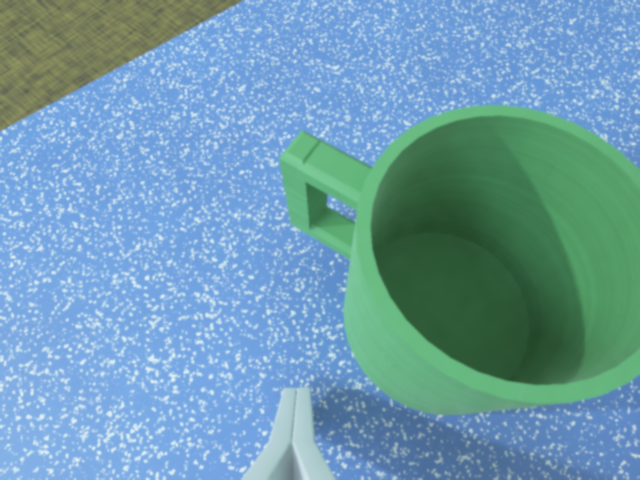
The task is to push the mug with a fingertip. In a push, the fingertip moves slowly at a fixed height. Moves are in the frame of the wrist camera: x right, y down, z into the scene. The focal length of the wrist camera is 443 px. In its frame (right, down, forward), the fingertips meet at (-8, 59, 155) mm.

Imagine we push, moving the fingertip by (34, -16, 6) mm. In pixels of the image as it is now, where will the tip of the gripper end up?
(392, 357)

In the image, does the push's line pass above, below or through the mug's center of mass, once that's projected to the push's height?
Below it

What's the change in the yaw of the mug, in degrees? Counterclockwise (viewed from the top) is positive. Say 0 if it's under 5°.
7

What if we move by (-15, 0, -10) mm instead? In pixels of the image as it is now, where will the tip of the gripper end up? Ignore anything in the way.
(251, 418)

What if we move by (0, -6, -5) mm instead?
(296, 394)
